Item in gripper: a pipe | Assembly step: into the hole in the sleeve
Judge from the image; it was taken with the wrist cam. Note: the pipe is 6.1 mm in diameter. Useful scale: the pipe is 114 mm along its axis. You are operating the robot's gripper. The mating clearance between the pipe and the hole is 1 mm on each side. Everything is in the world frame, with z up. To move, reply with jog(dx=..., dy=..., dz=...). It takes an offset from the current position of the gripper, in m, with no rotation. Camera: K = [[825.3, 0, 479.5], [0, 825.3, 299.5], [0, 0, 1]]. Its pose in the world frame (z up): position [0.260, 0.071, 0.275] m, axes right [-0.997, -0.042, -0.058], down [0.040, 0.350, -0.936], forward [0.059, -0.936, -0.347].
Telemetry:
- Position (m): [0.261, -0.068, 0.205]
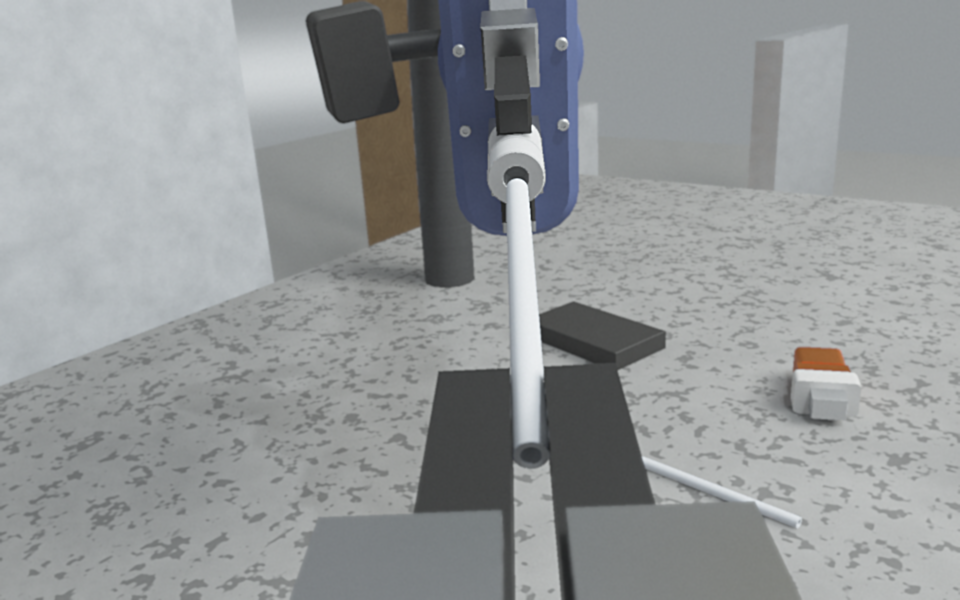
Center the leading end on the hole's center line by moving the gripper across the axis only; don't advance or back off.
jog(dx=0.000, dy=-0.001, dz=-0.007)
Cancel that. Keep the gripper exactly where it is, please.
jog(dx=0.000, dy=0.000, dz=0.000)
